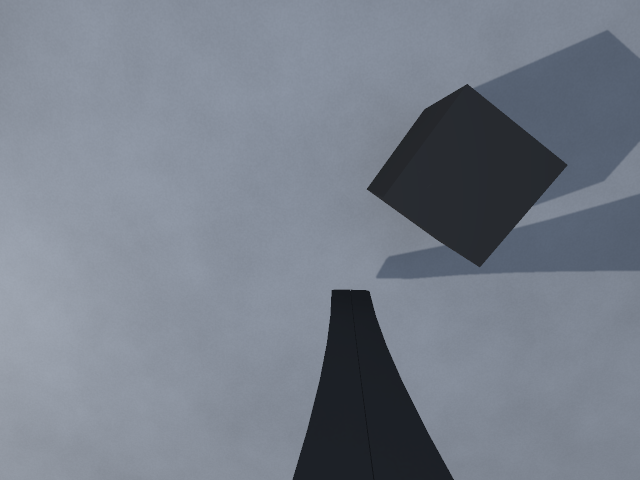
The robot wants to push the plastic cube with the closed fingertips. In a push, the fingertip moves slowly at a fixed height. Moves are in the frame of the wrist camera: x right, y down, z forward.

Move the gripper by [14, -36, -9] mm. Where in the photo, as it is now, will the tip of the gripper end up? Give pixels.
[393, 194]

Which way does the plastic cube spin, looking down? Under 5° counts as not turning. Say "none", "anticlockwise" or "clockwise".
clockwise

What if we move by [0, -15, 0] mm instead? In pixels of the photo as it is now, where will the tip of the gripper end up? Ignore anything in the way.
[349, 256]
